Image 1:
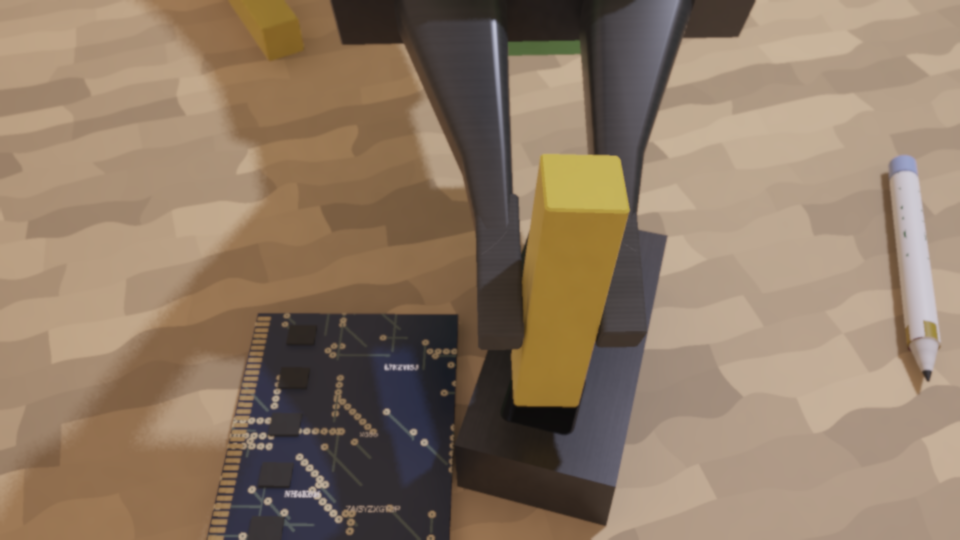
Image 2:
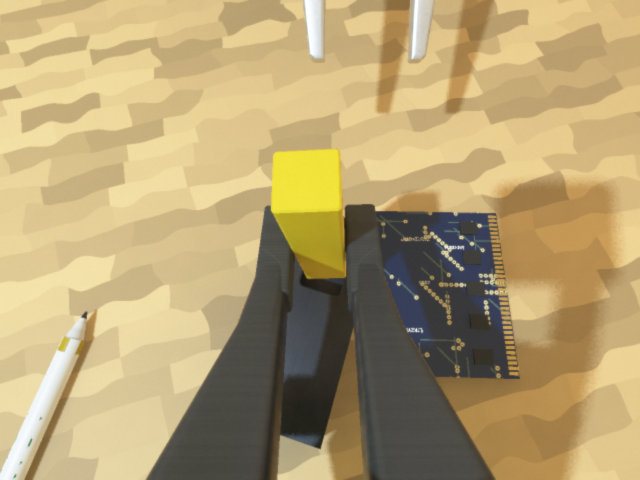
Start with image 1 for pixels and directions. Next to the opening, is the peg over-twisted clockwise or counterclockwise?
counterclockwise
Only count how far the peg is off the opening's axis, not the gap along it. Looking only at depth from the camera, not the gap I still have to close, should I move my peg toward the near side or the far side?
Toward the far side.
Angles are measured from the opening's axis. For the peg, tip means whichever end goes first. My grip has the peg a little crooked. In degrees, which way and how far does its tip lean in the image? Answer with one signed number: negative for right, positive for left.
4°
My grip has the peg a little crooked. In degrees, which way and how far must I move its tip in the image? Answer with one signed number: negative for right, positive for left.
-4°
